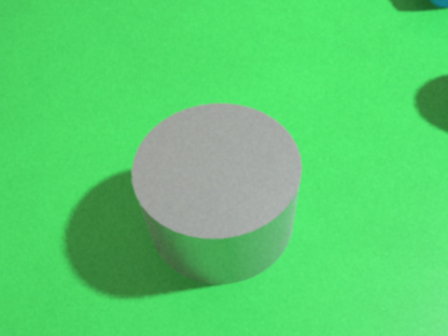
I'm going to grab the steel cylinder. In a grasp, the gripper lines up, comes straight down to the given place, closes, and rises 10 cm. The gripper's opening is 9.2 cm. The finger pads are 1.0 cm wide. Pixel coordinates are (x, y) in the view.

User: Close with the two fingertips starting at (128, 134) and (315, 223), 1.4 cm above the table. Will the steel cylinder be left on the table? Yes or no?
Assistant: No
